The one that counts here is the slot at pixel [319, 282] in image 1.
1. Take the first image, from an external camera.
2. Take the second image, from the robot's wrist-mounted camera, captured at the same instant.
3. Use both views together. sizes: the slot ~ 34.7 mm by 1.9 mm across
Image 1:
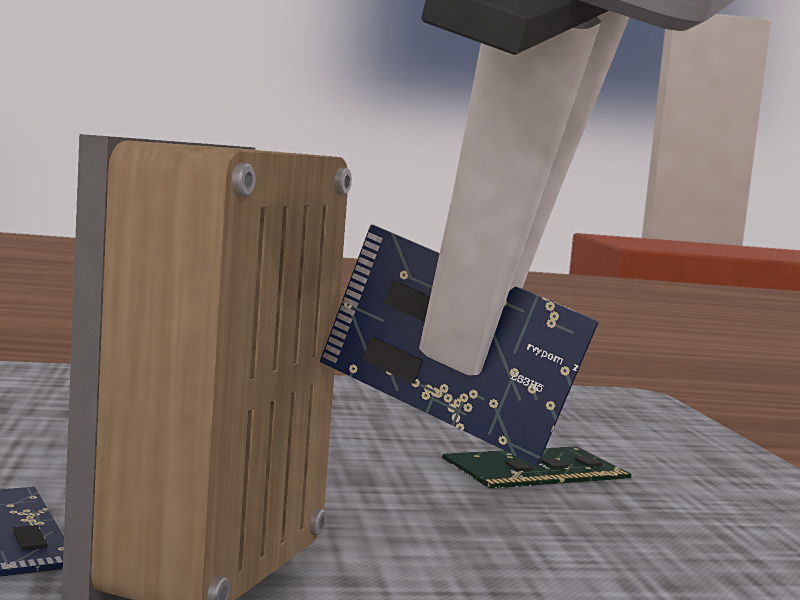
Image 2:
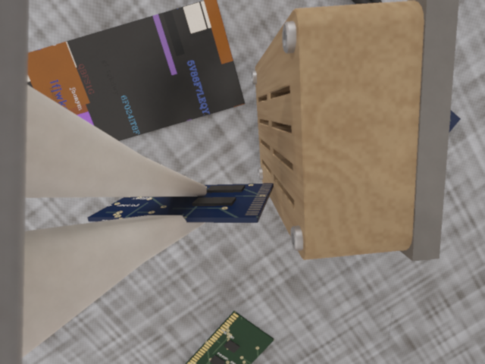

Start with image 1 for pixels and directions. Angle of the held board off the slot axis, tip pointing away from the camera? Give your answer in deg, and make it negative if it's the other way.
-3
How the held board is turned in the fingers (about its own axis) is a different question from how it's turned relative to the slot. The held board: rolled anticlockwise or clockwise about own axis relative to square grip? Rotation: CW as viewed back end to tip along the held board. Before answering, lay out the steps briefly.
Across its tip, its midline runs from (320, 361) to (371, 224)
Square in the fingers, that would run from (330, 355) to (361, 227)
So it's rolled about 18° clockwise
Answer: clockwise
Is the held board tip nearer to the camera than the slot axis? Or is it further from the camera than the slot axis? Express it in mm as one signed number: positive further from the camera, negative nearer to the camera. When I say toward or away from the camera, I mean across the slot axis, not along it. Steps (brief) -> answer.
Image 1: tip at (345, 293), slot at (319, 282)
Image 2: tip at (267, 199), slot at (282, 188)
Let g be the gap along the axis, d the offset away from image 1's camera, and s the offset downward in image 1
s ≈ 1.9 mm
In image 1 it looks 6.2 mm out along the axis: 0.91 g + 0.41 d = 6.2
In image 2 it looks 3.2 mm across the axis (down is positive): 0.92 d - 0.39 s = 3.2
Solving: g = 4.9 mm, d = 4.3 mm
Answer: 4.3
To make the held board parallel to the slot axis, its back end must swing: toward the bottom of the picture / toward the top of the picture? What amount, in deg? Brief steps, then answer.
Tip at (345, 293)
50 mm back along its center line: (543, 383)
If it were straight, that would be at (559, 321)
The difference has a component of 63.8 px toward the bottom of the picture
At about 4.63 px/mm, that's 63.8 / 4.63 = 13.8 mm
Its back end leans asin(13.8 / 50) = 16° that way, so its tip points toward the top of the picture
Answer: up, 16°
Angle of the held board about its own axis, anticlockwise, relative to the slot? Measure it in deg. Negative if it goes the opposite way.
-2
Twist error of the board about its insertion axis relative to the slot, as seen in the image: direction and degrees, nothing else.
clockwise 2°
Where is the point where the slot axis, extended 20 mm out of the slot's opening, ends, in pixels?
(401, 292)
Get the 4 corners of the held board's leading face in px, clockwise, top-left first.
(370, 224), (372, 224), (321, 360), (319, 361)
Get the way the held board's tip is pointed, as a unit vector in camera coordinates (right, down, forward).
[-0.88, -0.39, 0.28]
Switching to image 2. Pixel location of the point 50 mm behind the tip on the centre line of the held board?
(132, 201)
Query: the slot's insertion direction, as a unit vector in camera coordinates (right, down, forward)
[1.00, -0.09, 0.04]
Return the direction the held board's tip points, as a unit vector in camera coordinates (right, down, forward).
[0.97, -0.03, -0.24]
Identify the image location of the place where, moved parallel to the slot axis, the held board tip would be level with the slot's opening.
(281, 198)
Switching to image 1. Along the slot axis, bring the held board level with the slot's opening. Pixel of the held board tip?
(326, 291)
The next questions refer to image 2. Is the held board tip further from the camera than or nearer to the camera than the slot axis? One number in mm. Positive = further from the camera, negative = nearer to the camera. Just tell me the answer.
3.5
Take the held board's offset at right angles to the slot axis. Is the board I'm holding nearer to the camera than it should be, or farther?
It's farther than it should be.
